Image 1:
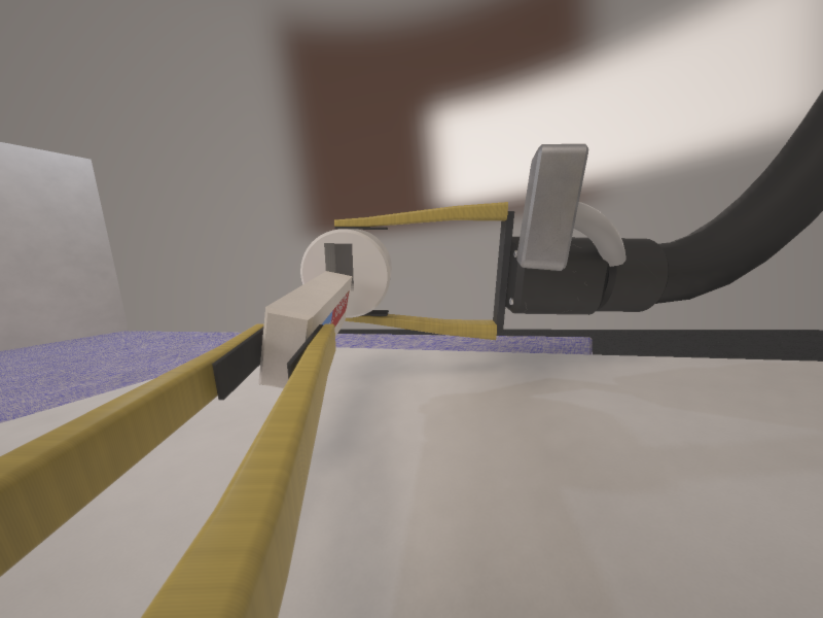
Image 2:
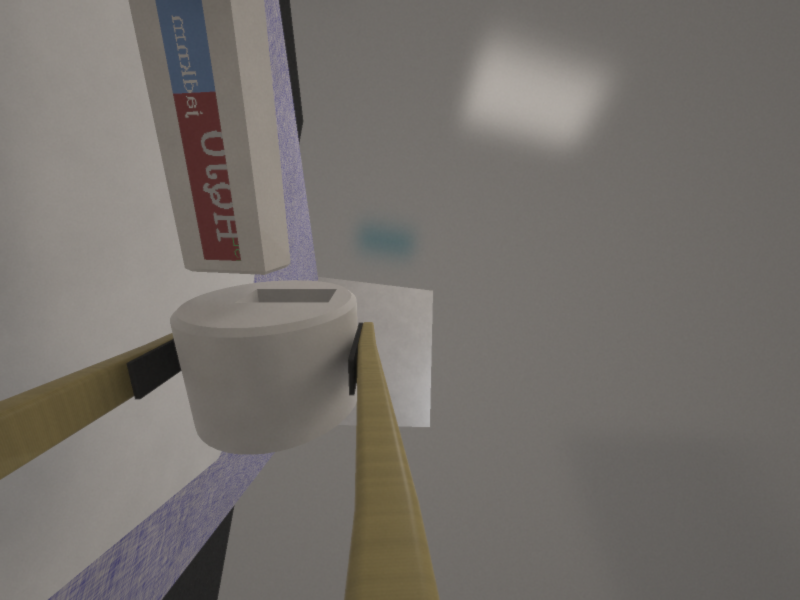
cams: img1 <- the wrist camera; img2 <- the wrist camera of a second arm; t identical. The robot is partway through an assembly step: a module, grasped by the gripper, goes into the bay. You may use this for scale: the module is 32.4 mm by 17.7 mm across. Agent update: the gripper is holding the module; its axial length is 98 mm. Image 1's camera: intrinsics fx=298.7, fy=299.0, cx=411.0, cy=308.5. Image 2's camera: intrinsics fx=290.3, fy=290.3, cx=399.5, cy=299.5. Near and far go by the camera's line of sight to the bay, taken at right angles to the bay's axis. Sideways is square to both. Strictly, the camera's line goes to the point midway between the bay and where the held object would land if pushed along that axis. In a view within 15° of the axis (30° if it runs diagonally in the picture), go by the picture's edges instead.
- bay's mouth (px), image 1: (339,267)
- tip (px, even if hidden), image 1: (336,296)
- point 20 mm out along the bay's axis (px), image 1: (333,271)
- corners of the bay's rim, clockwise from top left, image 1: (324,243), (352,243), (354,291), (327,291)
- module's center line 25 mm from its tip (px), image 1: (327,305)
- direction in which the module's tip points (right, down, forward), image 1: [-0.04, -0.26, 0.96]
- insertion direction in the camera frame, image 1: [-0.04, -0.26, 0.96]
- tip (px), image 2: (241,269)
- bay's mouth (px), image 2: (290,295)
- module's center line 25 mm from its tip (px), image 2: (230,202)
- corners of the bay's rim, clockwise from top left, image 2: (234,302), (257,289), (337,288), (328,302)
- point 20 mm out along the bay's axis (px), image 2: (284,245)
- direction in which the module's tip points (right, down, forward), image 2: [-0.01, 0.96, 0.29]
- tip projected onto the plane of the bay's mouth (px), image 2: (245,294)
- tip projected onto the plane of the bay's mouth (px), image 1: (339,292)

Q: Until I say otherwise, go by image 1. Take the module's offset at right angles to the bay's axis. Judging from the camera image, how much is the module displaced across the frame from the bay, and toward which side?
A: 1.3 mm toward the left

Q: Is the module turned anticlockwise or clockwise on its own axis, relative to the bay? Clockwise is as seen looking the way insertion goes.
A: clockwise

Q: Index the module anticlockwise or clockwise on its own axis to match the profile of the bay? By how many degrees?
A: 11 deg anticlockwise

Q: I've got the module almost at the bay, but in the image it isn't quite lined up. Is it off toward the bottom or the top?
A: bottom

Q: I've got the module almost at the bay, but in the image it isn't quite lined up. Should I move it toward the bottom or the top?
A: top

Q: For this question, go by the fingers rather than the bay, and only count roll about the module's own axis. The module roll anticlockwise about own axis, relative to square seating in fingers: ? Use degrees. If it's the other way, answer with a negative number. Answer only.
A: -11
